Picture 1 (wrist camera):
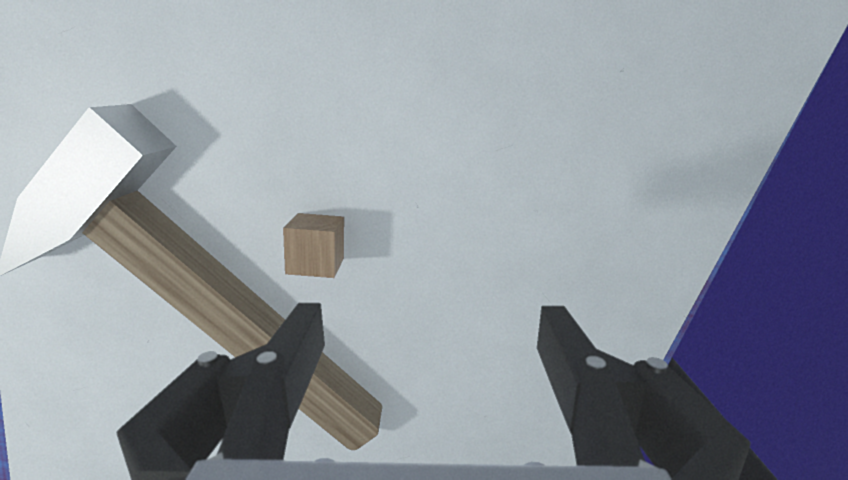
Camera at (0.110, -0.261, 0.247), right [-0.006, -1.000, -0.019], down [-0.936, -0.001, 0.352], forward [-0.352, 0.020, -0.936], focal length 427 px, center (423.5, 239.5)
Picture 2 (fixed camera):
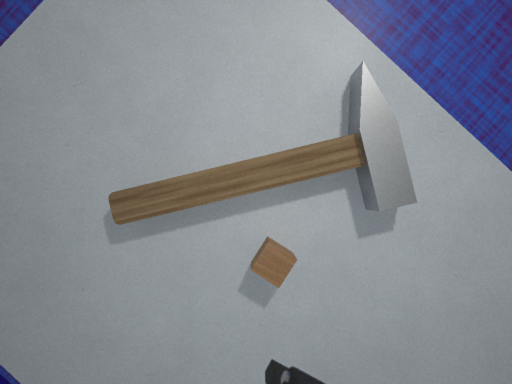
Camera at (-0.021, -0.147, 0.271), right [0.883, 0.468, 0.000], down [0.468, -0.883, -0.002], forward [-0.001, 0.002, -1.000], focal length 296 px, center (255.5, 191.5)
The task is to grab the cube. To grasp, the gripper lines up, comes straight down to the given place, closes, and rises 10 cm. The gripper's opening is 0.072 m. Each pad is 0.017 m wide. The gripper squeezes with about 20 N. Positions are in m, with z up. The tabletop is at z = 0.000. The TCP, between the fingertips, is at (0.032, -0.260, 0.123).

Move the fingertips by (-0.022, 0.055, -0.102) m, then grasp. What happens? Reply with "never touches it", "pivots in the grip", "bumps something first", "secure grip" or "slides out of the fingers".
secure grip
